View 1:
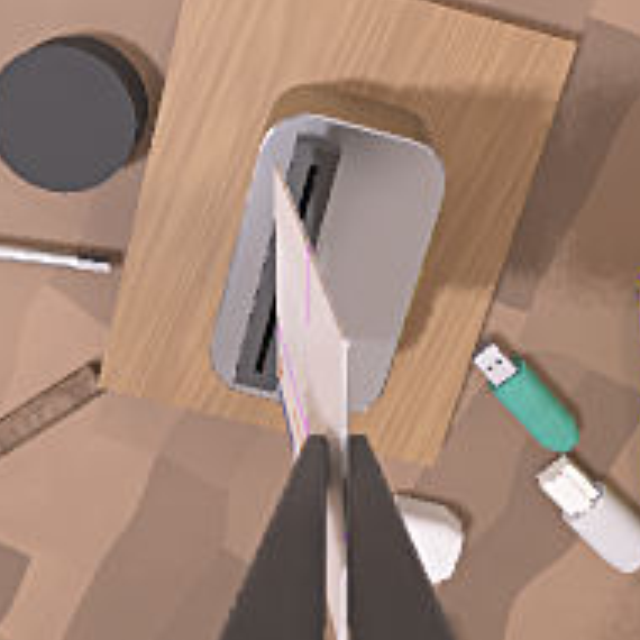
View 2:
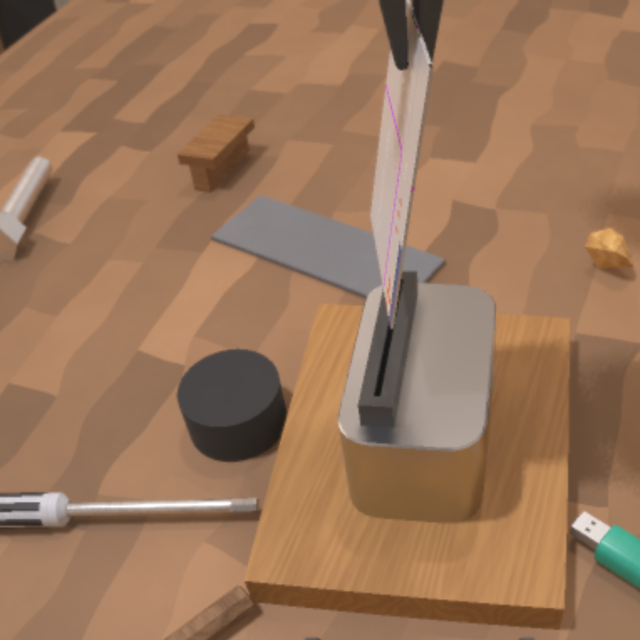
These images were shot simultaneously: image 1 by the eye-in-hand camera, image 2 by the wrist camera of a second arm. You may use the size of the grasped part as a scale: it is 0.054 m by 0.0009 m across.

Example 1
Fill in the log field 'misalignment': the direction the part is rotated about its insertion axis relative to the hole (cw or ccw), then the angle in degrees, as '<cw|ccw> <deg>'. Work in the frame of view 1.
ccw 15
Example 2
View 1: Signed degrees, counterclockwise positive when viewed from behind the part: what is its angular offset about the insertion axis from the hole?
+15
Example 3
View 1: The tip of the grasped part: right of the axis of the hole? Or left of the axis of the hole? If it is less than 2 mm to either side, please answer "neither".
neither
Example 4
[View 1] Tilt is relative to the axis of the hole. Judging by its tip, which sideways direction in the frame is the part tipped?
Left
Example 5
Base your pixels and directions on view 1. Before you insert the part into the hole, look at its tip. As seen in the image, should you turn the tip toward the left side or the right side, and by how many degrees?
The right side, 9 degrees
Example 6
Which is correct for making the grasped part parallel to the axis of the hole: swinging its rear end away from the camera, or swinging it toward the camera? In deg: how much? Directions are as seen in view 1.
1° toward
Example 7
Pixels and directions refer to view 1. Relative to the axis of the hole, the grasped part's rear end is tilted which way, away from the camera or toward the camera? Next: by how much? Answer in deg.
1° away
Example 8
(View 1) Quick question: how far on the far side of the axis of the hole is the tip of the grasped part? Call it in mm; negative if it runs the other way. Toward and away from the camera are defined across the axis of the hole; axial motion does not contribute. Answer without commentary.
-6
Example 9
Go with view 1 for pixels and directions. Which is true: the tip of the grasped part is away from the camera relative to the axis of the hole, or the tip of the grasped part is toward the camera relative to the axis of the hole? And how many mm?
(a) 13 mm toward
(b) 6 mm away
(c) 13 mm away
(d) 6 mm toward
d
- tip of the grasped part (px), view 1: [278, 281]
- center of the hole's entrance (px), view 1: [285, 272]
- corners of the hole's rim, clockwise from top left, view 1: [310, 166], [318, 169], [262, 372], [254, 370]
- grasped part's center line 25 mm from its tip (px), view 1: [292, 329]
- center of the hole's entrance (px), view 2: [389, 333]
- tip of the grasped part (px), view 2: [381, 268]
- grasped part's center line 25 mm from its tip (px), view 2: [389, 205]
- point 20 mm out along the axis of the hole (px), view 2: [385, 287]
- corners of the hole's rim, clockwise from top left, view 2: [397, 279], [403, 279], [380, 394], [374, 394]
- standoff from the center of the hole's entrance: 23 mm
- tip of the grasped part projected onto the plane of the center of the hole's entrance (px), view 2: [385, 320]
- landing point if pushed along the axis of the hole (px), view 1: [282, 248]
